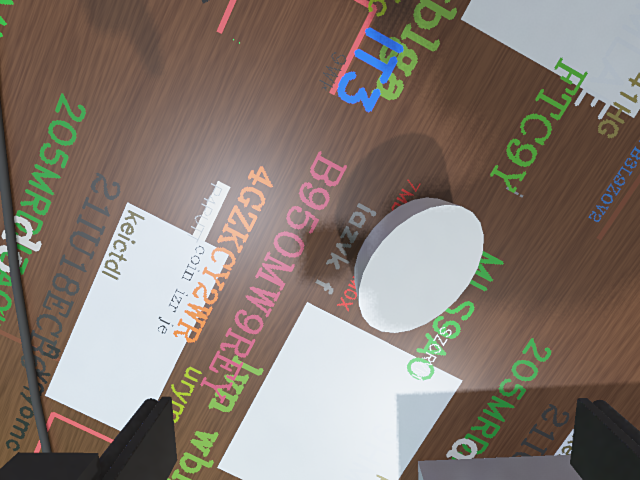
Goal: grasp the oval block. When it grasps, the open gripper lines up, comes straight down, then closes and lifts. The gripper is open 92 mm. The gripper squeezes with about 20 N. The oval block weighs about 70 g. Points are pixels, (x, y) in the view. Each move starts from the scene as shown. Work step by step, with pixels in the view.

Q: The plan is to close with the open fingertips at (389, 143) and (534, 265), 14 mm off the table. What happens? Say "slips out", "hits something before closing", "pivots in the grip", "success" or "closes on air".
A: Way in: clear.
The fingers overlap it by 22 mm from their tips.
They meet a corner or a slope.
That's too steep for friction to hold.
Answer: slips out

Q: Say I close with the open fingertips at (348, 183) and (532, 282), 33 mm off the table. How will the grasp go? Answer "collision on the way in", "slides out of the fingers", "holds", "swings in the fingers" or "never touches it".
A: Way in: clear.
The fingers overlap it by 3 mm from their tips.
Width at the pads: 39 mm
Once gripped, the pads press on it about 10° from head-on.
Weight: about 70 g
Center of mass: (411, 260), 18 mm horizontally from the middle of where it's gripped
The pads can hold that.
Answer: holds

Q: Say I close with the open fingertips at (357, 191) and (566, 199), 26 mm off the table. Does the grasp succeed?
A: Way in: clear.
The fingers overlap it by 11 mm from their tips.
They only catch its edge, so the first finger pushes it aside.
Answer: No

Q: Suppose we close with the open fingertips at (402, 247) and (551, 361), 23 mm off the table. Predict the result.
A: Way in: a finger hits the oval block at (394, 267).
Answer: A finger hits the oval block on the way in.

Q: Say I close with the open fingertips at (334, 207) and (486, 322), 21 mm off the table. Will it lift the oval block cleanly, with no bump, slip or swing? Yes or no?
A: Way in: clear.
The fingers overlap it by 16 mm from their tips.
Width at the pads: 41 mm
Once gripped, the pads press on it head-on.
Weight: about 70 g
Center of mass: (411, 260), 2 mm horizontally from the middle of where it's gripped
The pads can hold that.
Answer: Yes

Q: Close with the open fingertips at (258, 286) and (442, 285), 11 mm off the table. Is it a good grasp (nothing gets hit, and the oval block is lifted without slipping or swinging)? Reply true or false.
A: Way in: a finger hits the oval block at (462, 284).
Answer: false
